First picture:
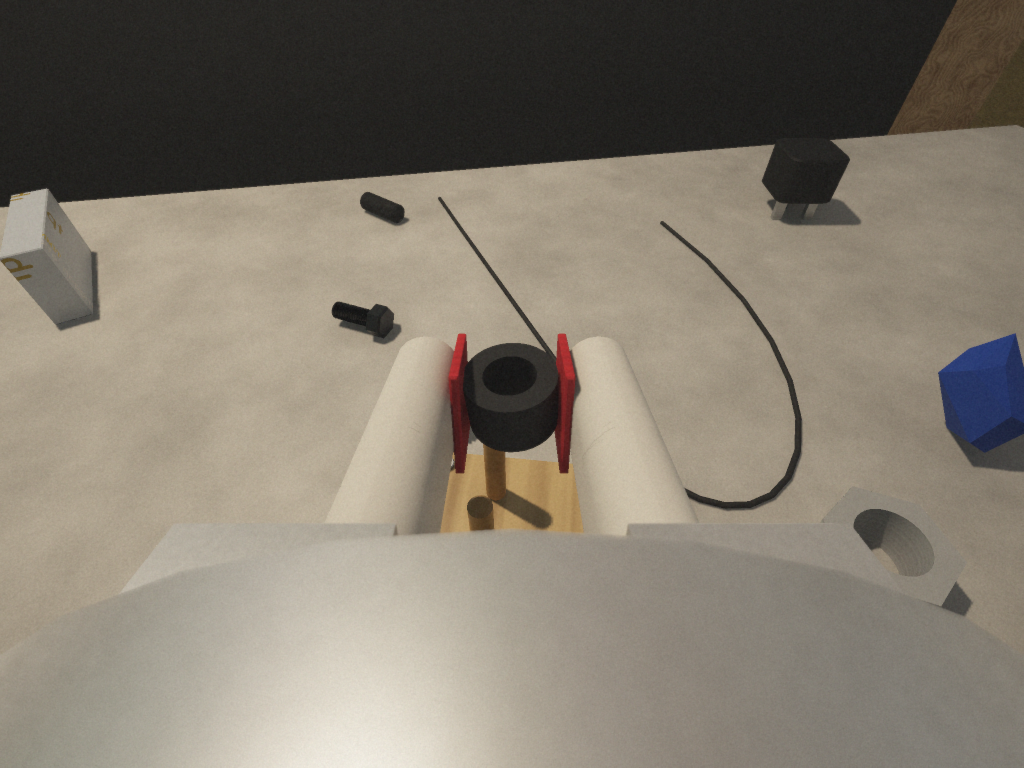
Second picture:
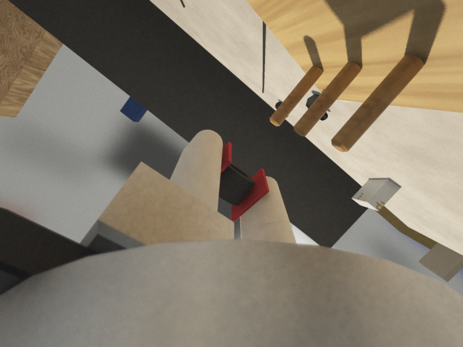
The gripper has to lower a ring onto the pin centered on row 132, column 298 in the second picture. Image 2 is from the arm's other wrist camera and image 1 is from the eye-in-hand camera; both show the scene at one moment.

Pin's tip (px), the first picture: [479, 504]
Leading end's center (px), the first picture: [514, 416]
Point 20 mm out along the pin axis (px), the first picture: [475, 456]
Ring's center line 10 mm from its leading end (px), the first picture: [510, 383]
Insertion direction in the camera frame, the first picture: [0.00, 0.69, 0.73]
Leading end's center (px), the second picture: [238, 170]
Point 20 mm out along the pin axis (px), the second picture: [266, 170]
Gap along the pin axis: 27.8 mm
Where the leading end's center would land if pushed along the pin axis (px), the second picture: [280, 119]
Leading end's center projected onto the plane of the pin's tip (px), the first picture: [513, 488]

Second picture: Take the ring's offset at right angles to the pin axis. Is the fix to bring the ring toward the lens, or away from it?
Toward the lens, 0.7 mm.

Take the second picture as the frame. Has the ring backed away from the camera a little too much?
Yes
